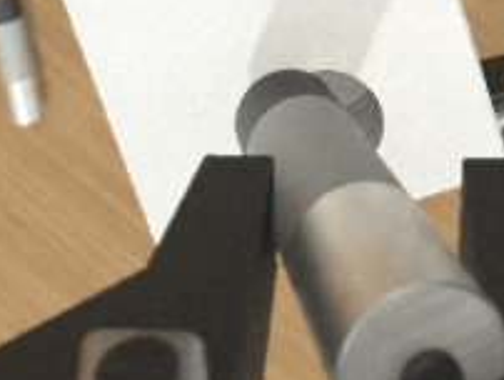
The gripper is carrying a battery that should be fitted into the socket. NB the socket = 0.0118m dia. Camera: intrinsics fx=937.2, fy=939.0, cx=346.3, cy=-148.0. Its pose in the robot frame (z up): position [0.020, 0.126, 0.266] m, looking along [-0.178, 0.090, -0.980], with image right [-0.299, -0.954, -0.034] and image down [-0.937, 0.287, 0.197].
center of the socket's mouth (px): (326, 124)

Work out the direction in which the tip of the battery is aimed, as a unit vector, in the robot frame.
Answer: [-0.05, 0.30, -0.95]

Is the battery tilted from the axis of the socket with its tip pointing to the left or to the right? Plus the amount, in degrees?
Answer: left, 13 degrees

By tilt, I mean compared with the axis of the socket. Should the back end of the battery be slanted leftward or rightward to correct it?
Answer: It should be slanted leftward.
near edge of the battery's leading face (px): (287, 69)

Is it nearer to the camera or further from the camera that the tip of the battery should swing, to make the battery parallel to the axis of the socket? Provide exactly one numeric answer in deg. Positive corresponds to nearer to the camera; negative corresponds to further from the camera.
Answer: +8

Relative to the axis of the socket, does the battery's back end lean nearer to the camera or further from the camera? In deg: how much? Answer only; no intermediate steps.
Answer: nearer, 8 degrees
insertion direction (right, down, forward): [-0.01, -0.17, 0.99]

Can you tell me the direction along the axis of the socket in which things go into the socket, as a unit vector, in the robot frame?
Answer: [-0.02, 0.05, -1.00]

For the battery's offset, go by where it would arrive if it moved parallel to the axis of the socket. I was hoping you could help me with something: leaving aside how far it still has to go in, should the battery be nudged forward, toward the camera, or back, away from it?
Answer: back

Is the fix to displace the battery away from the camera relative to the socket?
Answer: Yes
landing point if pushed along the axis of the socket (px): (286, 113)

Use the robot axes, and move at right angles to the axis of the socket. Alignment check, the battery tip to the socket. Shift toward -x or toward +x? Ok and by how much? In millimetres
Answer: -x, 2.4 mm
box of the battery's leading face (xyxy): [236, 69, 334, 168]

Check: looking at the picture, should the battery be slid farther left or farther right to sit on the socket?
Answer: Farther right

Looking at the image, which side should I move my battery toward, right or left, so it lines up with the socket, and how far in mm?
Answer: Right, 4.2 mm

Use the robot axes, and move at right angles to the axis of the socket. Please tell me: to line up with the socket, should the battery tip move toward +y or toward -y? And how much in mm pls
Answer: -y, 3.5 mm
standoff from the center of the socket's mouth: 1.4 mm
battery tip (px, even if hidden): (286, 119)
